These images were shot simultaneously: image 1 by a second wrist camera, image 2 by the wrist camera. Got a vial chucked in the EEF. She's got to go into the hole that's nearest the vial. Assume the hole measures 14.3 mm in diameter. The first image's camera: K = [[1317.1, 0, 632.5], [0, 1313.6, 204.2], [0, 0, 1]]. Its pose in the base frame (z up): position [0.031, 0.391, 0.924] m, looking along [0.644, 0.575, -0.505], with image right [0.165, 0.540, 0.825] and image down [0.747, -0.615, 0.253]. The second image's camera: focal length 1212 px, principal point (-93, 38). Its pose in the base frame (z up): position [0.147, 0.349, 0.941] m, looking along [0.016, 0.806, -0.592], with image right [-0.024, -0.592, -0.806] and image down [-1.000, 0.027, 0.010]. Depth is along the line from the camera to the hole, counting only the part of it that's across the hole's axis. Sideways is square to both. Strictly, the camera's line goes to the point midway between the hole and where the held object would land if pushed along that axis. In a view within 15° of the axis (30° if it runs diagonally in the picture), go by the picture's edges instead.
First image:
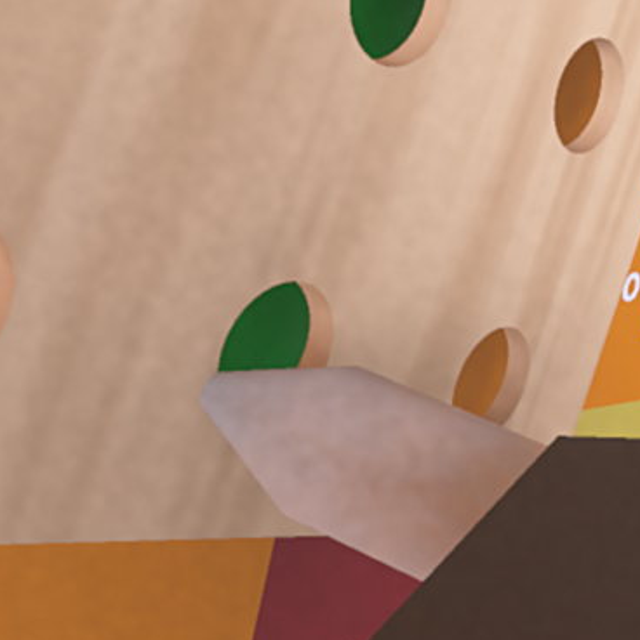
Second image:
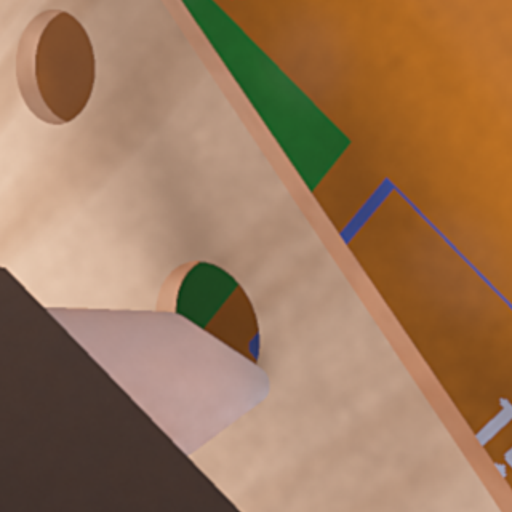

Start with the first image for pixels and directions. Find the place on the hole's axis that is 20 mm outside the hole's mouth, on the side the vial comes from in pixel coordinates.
(436, 424)
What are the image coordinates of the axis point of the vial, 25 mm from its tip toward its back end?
(451, 497)
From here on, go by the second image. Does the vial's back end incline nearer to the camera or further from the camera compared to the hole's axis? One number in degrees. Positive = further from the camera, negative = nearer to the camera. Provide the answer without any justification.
2.0
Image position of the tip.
(256, 383)
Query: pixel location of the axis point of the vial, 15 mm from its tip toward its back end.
(145, 384)
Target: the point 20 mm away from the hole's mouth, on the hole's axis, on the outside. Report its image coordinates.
(71, 358)
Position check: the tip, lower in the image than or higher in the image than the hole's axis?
Lower
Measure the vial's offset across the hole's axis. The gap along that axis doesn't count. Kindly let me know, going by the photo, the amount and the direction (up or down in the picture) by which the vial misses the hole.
Down, 7 mm
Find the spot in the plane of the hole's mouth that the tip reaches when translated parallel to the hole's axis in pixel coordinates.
(268, 380)
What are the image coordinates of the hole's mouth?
(205, 327)
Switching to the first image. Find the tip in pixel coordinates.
(214, 390)
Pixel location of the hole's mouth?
(278, 353)
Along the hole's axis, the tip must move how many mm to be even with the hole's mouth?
2 mm
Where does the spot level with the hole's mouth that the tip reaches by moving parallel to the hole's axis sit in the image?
(199, 383)
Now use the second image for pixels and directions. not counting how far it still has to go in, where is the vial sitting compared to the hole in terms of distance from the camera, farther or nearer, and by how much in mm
nearer, 6 mm
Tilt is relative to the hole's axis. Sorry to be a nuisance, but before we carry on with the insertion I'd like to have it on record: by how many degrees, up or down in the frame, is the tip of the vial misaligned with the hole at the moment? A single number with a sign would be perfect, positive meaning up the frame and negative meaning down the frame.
-10.2°
